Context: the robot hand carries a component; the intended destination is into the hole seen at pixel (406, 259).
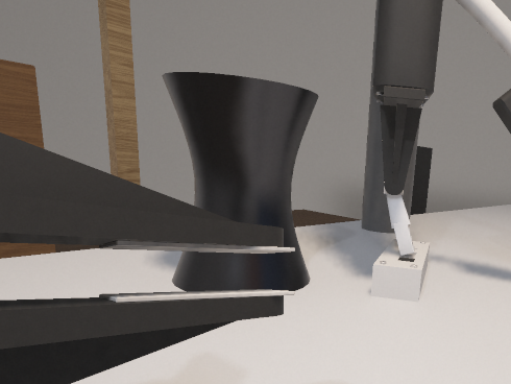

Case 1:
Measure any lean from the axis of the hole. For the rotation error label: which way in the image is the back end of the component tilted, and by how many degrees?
Left, 19°
